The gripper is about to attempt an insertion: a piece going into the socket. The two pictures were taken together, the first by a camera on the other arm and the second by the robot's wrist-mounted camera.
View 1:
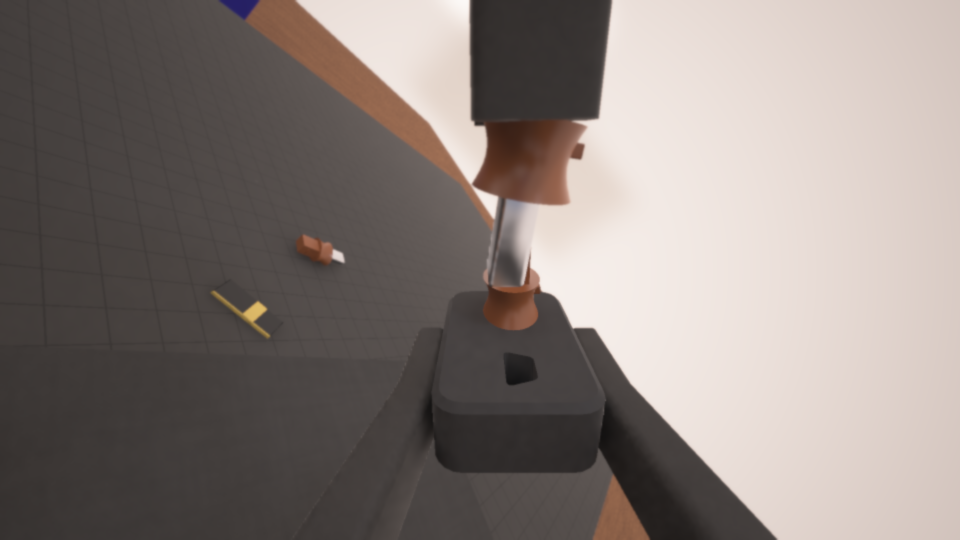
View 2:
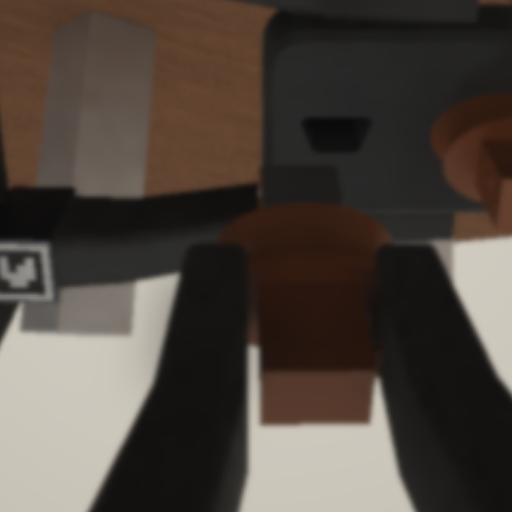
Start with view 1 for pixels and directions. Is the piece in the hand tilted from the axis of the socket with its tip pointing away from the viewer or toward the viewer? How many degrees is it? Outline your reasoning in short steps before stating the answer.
If it were straight, the piece would be seen about 69° from end-on
It's seen about 70° from end-on
Its rear end leans 70 - 69 = 1° away from the viewer, so its tip points toward the viewer
Answer: 1° toward
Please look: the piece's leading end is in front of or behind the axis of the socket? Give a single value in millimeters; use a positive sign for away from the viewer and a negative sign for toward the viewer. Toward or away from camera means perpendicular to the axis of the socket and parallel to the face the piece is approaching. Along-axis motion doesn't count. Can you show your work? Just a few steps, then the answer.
View 1: tip at (504, 276), socket at (520, 367)
View 2: tip at (297, 180), socket at (336, 135)
Let g be the gap along the axis, d the offset away from view 1's camera, and s the offset to the right in view 1
s ≈ -4.4 mm
In view 1 it looks 18.1 mm out along the axis: 0.82 g + 0.57 d + 0.02 s = 18.1
In view 2 it looks -8.3 mm across the axis (right is positive): 0.94 d - 0.33 s = -8.3
Solving: g = 29.4 mm, d = -10.4 mm
Answer: -10.4
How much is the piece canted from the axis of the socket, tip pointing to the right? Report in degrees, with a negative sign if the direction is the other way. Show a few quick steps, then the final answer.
Tip at (504, 276)
20 mm back along its center line: (522, 179)
If it were straight, that would be at (506, 178)
The difference has a component of 15.4 px to the right
At about 5.29 px/mm, that's 15.4 / 5.29 = 2.9 mm
Its rear end leans asin(2.9 / 20) = 8° that way, so its tip points to the left
Answer: -8
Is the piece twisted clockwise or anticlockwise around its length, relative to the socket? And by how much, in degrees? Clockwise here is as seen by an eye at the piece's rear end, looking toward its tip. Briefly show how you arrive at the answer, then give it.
Across its tip, its midline runs from (488, 274) to (520, 279)
Matched to the socket, that would run from (488, 274) to (520, 279)
So it's rolled about 0°
Answer: 0°
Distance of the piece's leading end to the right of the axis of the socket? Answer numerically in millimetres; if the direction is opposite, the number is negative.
-4.4
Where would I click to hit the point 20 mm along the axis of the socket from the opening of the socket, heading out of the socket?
(523, 297)
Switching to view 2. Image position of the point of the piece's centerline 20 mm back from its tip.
(304, 259)
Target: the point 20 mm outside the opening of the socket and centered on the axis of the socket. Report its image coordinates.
(346, 182)
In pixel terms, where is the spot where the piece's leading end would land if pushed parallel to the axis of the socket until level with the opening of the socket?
(289, 111)
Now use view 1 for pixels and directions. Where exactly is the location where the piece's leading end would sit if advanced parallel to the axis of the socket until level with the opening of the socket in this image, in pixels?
(501, 392)
